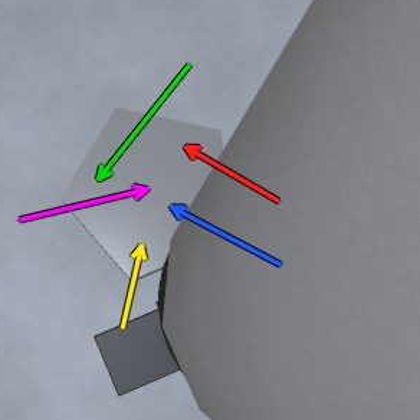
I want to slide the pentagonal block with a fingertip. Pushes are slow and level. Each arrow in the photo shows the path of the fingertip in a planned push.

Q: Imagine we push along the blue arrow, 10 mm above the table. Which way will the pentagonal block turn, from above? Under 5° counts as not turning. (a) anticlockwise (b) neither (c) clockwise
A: b
